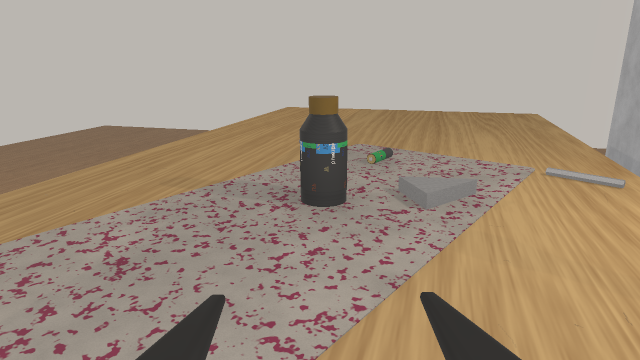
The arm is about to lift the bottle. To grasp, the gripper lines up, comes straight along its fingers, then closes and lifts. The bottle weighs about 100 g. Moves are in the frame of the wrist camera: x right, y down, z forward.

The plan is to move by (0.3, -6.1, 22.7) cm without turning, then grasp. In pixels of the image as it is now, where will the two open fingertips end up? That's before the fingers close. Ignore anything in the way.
(282, 165) and (365, 165)

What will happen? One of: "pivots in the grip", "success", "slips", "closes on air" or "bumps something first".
slips

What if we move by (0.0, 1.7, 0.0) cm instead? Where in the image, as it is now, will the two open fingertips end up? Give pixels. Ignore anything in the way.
(225, 341) and (420, 338)

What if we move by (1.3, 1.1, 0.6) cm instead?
(259, 321) and (447, 319)

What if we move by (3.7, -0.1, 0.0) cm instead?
(317, 295) and (512, 292)

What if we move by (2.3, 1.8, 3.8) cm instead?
(290, 314) and (449, 312)

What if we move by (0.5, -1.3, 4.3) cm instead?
(254, 248) and (409, 246)
